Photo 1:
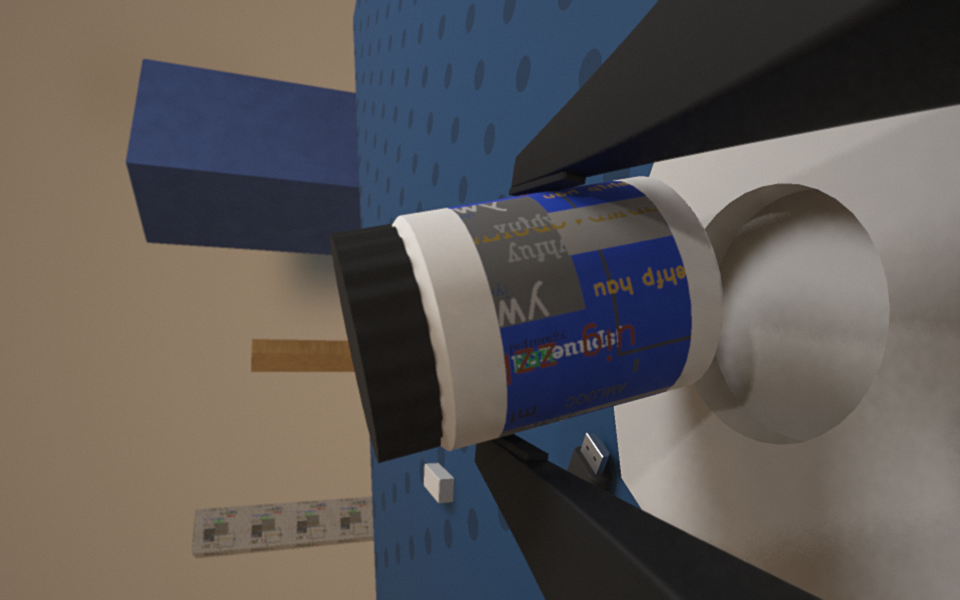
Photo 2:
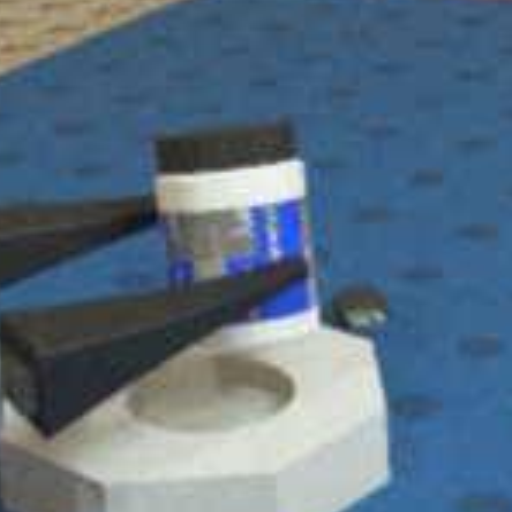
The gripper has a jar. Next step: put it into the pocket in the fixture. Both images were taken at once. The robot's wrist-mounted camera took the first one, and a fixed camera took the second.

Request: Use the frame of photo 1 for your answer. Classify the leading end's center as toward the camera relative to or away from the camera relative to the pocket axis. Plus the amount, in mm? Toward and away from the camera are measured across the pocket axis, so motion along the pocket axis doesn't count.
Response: Away, 12.3 mm
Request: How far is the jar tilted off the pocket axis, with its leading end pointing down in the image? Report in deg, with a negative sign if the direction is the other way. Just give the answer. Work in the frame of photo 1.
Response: -14
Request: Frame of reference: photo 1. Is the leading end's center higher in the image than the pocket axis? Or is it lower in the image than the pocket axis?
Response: Higher
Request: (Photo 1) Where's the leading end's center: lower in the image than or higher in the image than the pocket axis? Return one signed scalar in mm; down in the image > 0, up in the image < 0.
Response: -5.8
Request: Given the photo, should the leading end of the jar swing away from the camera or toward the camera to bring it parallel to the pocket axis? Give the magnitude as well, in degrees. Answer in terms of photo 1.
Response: Away, 5°
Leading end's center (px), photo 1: (658, 281)
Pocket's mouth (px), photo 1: (762, 312)
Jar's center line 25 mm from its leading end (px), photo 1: (559, 303)
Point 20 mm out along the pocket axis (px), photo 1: (689, 309)
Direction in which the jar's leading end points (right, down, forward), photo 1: [0.95, -0.20, 0.26]
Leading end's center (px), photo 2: (247, 338)
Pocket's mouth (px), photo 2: (210, 393)
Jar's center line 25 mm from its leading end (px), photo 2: (239, 264)
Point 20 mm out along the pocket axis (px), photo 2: (206, 339)
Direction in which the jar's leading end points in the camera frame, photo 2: [0.11, 0.99, 0.09]
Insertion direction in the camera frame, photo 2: [0.07, 0.94, 0.34]
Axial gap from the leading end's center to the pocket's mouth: 19.1 mm
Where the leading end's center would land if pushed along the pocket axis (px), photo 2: (251, 390)
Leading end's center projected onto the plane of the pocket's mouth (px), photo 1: (723, 285)
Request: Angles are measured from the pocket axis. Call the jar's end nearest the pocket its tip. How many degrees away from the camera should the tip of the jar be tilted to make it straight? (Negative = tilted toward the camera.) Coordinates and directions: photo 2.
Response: 15°
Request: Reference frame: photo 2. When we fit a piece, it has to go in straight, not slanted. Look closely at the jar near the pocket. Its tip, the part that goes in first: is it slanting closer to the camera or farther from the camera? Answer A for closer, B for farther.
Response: A
